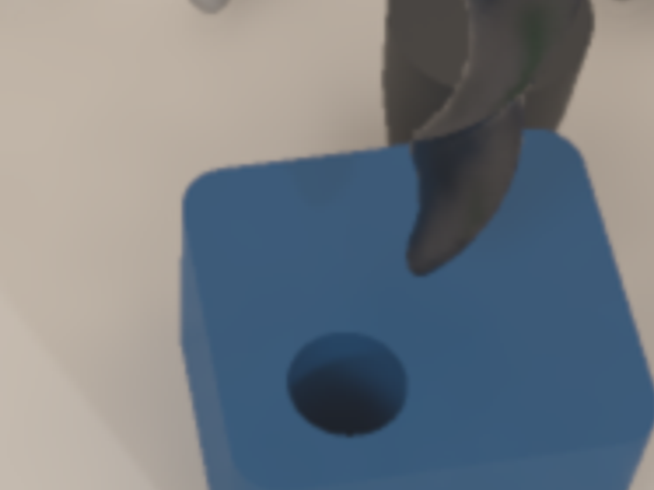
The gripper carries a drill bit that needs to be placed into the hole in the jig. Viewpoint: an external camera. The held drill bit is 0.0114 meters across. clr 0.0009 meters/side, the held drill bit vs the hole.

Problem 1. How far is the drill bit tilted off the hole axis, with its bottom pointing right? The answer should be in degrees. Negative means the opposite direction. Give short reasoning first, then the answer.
Bottom at x=435, y=235
30 mm back along its center line: x=489, y=76
If it were straight, that would be at x=469, y=62
The difference has a component of 22.0 px right
At about 10.35 px/mm, that's 22.0 / 10.35 = 2.1 mm
Its tail end leans asin(2.1 / 30) = 4° that way, so its bottom points left
Answer: -4
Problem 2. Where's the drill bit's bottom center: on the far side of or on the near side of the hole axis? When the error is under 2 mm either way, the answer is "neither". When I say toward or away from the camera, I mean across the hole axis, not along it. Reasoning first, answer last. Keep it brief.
Bottom at x=435, y=235, hole at x=347, y=383
Gap along the axis ≈ 9.6 mm
Pushed straight in, it lands at x=425, y=283
Its miss has a component of 112.1 px to the far side
Scale that way ≈ 7.64 px/mm
Offset = 112.1 / 7.64 = 14.7 mm
Answer: Far side
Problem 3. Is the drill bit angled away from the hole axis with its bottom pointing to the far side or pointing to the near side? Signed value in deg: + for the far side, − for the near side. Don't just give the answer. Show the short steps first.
Bottom at x=435, y=235
30 mm back along its center line: x=489, y=76
If it were straight, that would be at x=469, y=62
The difference has a component of 9.9 px to the near side
At about 8.1 px/mm, that's 9.9 / 8.1 = 1.2 mm
Its tail end leans asin(1.2 / 30) = 2° that way, so its bottom points to the far side
Answer: 2
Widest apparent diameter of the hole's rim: 121 px
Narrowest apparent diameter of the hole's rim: 104 px
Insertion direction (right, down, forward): [-0.02, 0.51, 0.86]
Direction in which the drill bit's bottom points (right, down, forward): [-0.08, 0.46, 0.88]
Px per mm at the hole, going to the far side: 7.9
